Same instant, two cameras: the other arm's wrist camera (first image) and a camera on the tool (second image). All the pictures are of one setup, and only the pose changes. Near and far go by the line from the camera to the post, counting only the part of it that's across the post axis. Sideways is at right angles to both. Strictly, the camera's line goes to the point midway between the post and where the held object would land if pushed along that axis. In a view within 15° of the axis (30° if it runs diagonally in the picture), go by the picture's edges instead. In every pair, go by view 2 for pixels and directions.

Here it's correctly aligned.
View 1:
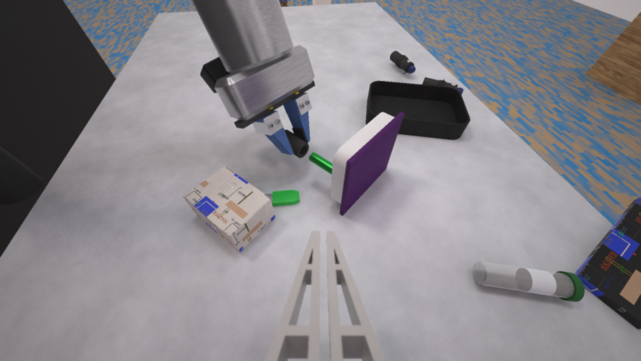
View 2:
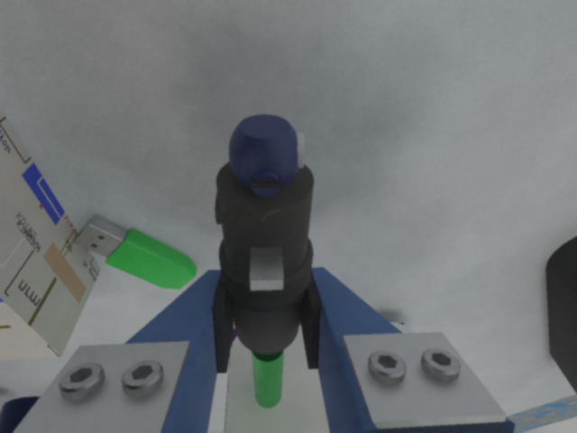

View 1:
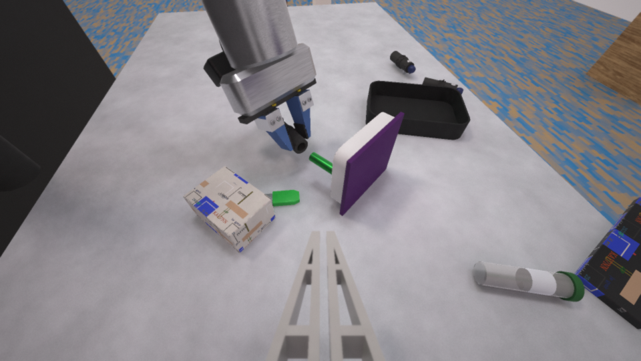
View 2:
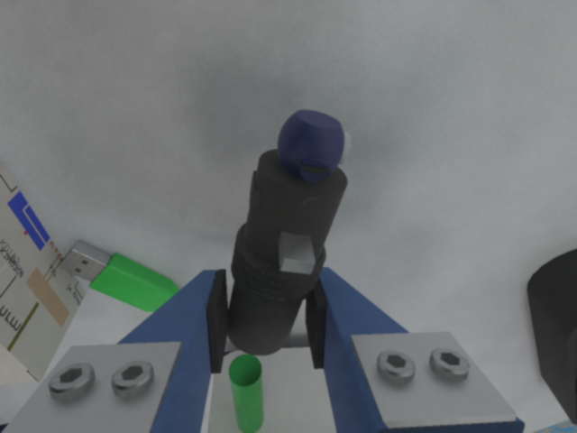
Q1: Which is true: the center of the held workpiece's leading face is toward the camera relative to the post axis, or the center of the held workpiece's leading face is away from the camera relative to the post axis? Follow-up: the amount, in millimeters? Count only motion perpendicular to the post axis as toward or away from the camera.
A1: 1.6 mm away

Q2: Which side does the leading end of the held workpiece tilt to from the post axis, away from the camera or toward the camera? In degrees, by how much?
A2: 1 degree toward

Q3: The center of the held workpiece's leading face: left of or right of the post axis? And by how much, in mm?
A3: 4.7 mm right

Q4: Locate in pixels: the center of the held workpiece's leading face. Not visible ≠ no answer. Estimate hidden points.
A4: [257, 326]

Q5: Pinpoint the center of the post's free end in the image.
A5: [245, 369]

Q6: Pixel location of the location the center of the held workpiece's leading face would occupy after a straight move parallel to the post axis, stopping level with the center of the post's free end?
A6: [259, 362]

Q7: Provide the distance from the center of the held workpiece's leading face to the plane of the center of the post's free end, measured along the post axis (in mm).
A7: 20.4

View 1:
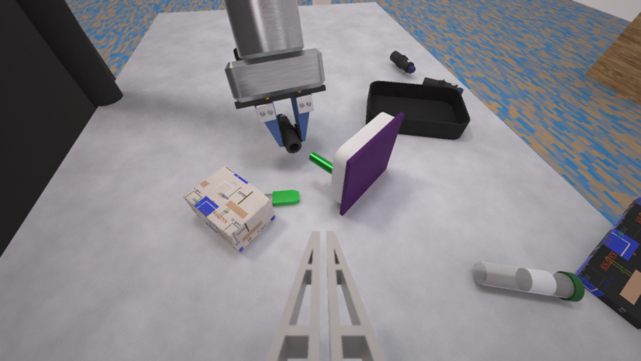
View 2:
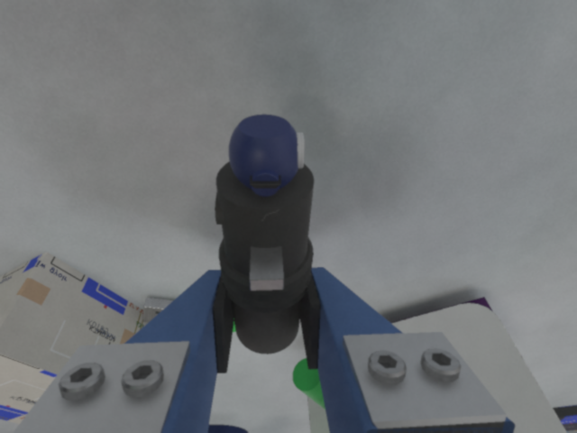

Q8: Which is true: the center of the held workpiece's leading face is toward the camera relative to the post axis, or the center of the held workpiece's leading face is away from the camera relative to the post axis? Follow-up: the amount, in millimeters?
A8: 3.3 mm away

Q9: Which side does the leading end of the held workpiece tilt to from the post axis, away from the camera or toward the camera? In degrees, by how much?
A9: 18 degrees away

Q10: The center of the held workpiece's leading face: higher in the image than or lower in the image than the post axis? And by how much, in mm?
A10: 3.1 mm higher

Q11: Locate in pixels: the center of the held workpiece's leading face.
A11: [267, 323]

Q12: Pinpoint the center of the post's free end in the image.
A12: [306, 373]

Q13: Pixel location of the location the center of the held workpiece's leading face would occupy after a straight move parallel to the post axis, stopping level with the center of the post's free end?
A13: [306, 360]

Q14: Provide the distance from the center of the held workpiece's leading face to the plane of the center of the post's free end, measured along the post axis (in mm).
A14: 28.1

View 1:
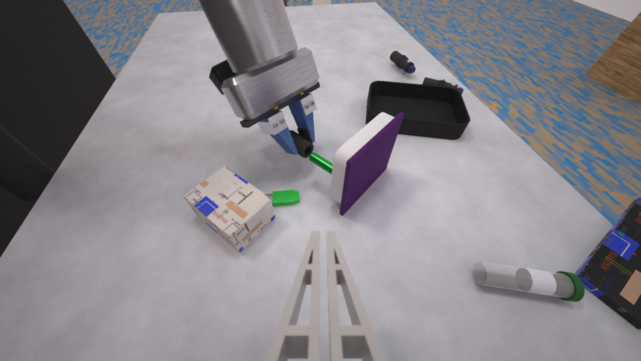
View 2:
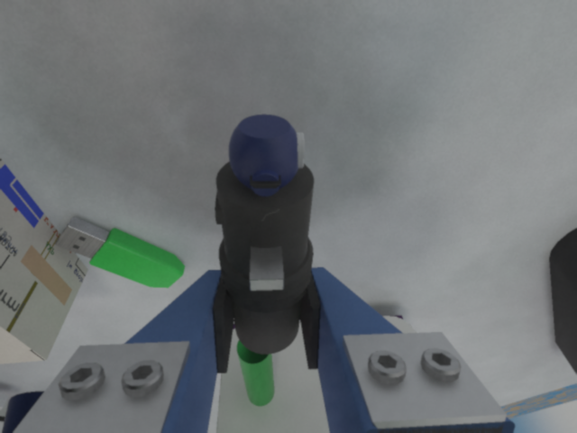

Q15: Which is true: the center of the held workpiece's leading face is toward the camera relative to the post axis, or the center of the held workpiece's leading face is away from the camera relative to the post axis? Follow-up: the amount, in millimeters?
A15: 1.3 mm away

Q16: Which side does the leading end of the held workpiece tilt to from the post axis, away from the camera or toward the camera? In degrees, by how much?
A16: 2 degrees toward

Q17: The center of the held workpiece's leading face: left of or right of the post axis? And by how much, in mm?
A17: 4.7 mm right

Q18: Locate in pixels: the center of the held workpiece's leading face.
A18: [267, 323]

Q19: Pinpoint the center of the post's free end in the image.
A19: [253, 346]

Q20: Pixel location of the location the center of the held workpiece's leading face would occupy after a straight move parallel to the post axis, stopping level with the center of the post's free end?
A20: [268, 339]

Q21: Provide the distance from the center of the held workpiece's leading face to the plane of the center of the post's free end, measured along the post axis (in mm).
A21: 10.2

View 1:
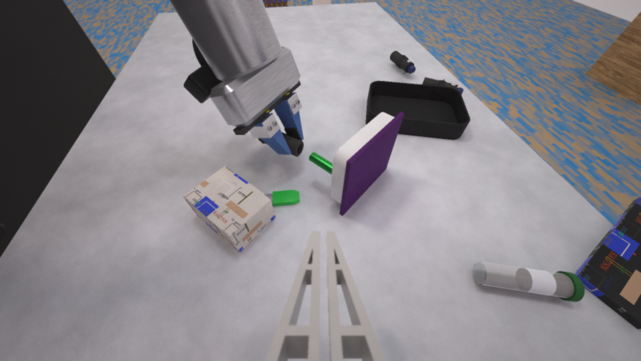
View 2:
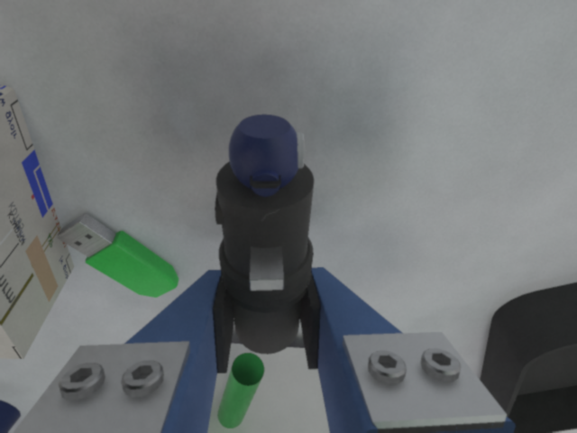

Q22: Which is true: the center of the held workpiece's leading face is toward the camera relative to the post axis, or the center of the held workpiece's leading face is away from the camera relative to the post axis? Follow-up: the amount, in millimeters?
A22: 4.1 mm away

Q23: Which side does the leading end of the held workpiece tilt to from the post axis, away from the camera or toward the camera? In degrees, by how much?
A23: 5 degrees away

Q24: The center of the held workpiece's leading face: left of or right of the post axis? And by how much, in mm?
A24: 0.5 mm right

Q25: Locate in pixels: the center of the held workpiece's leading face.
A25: [267, 323]

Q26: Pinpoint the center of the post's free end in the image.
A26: [248, 368]

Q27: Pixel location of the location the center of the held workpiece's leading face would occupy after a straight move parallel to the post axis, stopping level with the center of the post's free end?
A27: [254, 357]

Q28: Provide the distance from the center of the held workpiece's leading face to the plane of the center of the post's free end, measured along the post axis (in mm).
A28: 20.7

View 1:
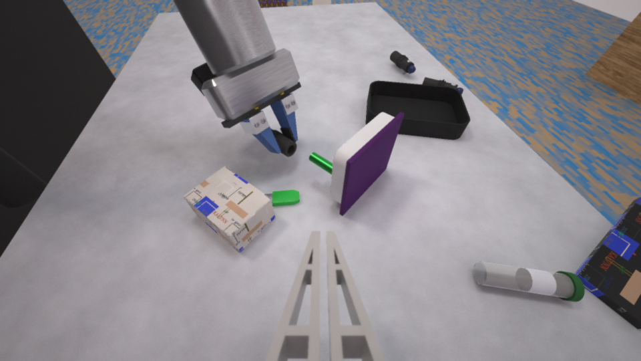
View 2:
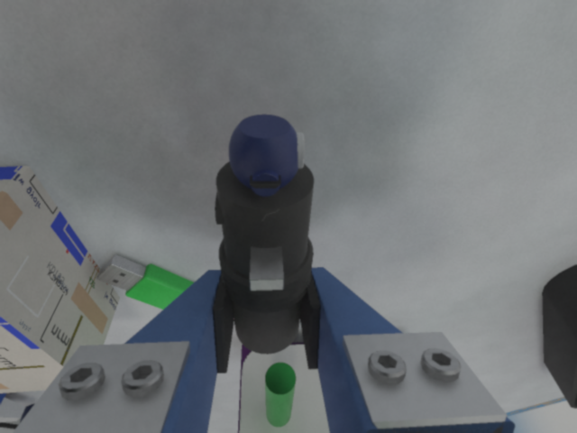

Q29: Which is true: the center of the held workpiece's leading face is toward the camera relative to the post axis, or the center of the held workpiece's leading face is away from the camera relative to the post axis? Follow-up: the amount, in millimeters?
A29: 4.8 mm away

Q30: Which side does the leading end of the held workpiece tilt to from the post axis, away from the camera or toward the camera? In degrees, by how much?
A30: 2 degrees toward

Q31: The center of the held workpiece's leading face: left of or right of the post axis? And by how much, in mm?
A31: 4.4 mm left

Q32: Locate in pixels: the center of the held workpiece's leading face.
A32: [267, 323]

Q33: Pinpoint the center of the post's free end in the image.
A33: [280, 377]

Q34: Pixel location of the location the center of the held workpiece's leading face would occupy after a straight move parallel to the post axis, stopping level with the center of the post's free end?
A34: [267, 363]

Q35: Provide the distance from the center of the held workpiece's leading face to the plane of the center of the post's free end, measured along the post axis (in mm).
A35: 28.3
